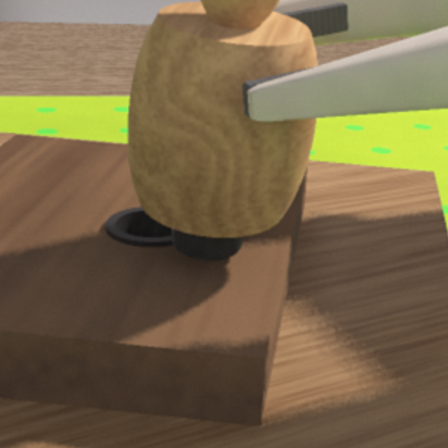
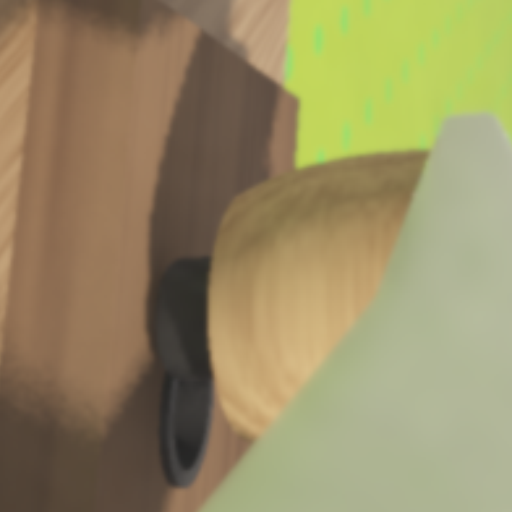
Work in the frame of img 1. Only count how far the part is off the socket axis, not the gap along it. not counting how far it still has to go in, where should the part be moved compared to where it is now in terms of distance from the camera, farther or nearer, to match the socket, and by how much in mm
farther, 11.4 mm
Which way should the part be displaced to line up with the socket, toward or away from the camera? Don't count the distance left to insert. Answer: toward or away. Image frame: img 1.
away
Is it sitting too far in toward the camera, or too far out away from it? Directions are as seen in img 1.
Too far in toward the camera
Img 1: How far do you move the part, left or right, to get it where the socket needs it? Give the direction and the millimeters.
10.2 mm left
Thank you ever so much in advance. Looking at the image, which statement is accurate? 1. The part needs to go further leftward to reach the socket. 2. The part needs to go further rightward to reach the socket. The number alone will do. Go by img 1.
1
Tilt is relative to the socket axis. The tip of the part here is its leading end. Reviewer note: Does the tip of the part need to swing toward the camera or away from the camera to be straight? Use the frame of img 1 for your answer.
The tip needs to swing 6° toward the camera.
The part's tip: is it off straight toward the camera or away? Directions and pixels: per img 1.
Away, by 6°.
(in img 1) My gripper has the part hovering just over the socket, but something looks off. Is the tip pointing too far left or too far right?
Too far left.
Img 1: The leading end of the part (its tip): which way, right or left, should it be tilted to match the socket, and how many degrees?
Right, 4°
